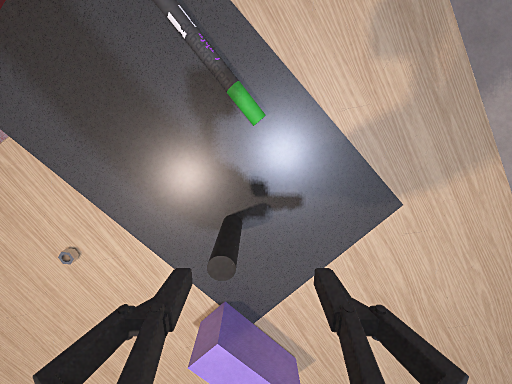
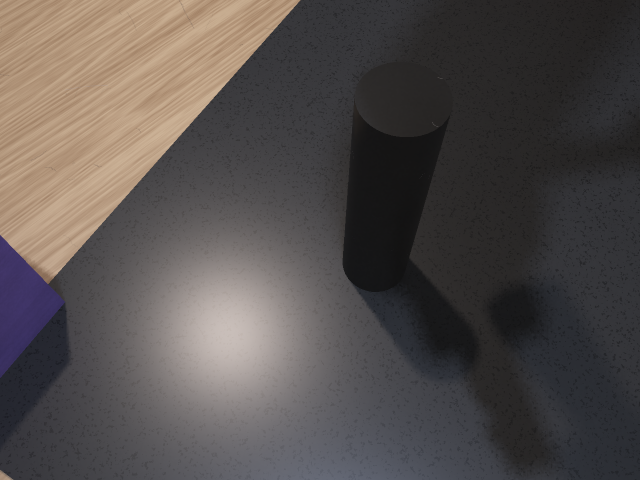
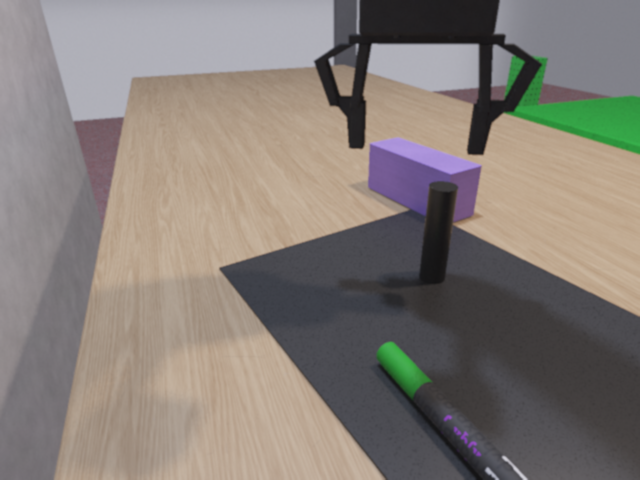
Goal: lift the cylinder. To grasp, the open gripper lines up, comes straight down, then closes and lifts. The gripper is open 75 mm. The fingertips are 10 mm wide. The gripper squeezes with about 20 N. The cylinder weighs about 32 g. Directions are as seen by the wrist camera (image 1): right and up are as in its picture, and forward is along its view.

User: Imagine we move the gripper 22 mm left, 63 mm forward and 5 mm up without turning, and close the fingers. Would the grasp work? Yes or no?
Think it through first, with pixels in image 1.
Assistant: Open fingertips: (187, 244) and (270, 244)
Their height above the table: 59 mm
Way in: clear.
The fingers overlap it by 28 mm from their tips.
Width at the pads: 23 mm
Once gripped, the pads press on it about 5° from head-on.
Weight: about 32 g
Center of mass: (228, 241), 6 mm horizontally from the middle of where it's gripped
The pads can hold that.
Answer: Yes
